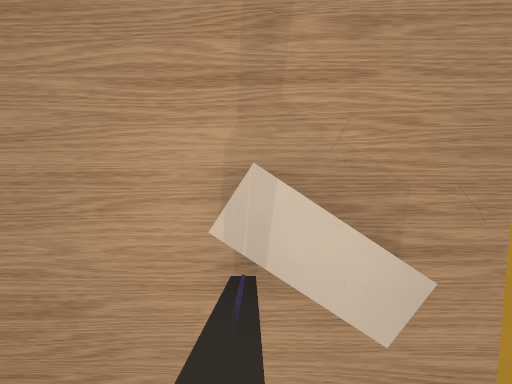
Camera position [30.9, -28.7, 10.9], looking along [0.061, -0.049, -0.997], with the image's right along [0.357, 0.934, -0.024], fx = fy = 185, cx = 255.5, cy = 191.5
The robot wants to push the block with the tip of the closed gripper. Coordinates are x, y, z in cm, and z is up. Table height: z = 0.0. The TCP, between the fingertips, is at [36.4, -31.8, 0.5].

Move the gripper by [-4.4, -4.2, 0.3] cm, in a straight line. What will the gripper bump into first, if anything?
Nothing
